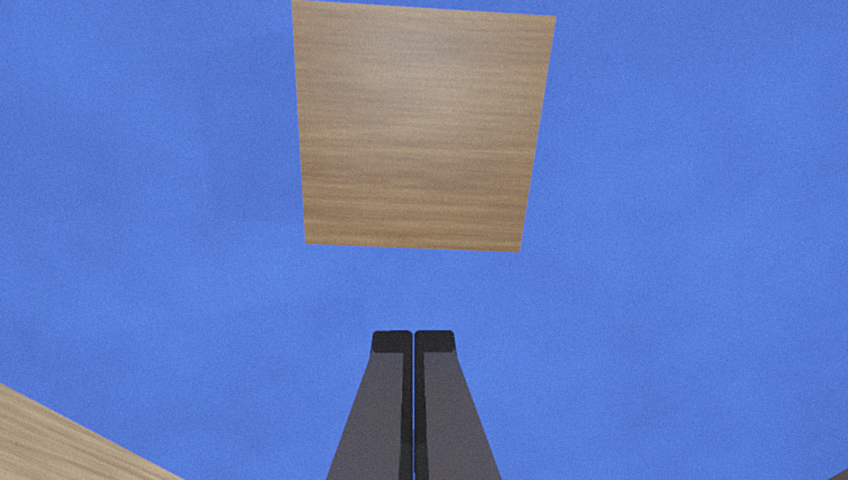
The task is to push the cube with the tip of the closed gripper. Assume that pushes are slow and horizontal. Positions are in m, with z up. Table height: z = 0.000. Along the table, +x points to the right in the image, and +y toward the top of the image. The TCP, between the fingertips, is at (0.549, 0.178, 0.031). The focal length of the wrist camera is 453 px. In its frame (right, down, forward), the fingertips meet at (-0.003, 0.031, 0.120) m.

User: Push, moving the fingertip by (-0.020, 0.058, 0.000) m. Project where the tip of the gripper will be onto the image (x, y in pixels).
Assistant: (317, 136)

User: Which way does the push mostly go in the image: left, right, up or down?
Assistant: up

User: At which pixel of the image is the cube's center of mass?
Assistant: (417, 121)

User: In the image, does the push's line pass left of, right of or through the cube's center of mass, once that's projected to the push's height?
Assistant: Left of it

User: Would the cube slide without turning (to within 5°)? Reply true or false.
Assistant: false

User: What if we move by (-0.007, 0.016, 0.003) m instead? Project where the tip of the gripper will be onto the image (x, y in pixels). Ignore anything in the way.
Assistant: (383, 310)

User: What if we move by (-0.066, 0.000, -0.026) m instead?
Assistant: (205, 305)
